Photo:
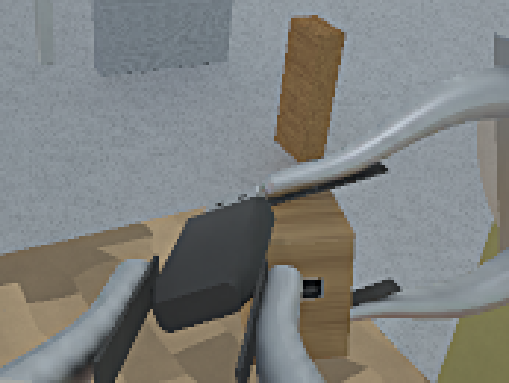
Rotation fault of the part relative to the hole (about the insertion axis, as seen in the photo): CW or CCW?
CCW
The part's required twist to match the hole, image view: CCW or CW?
CW
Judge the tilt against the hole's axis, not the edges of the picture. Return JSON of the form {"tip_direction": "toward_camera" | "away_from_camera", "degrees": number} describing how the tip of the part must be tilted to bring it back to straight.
{"tip_direction": "toward_camera", "degrees": 7}
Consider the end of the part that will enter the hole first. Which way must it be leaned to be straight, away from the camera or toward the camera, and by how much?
Toward the camera, 7°
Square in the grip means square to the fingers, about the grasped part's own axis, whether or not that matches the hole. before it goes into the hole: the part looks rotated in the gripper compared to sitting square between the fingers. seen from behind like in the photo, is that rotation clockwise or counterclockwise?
counterclockwise
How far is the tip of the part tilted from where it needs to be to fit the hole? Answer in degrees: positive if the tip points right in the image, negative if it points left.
+12°
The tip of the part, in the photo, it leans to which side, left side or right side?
right
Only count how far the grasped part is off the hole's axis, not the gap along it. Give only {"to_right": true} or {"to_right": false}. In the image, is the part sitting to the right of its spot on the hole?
{"to_right": false}
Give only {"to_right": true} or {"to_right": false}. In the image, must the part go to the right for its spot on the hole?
{"to_right": true}
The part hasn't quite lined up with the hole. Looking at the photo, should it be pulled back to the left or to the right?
It should be pulled back to the right.
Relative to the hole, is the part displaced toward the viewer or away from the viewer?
Toward the viewer
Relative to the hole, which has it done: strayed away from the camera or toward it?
toward
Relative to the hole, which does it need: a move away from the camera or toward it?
away
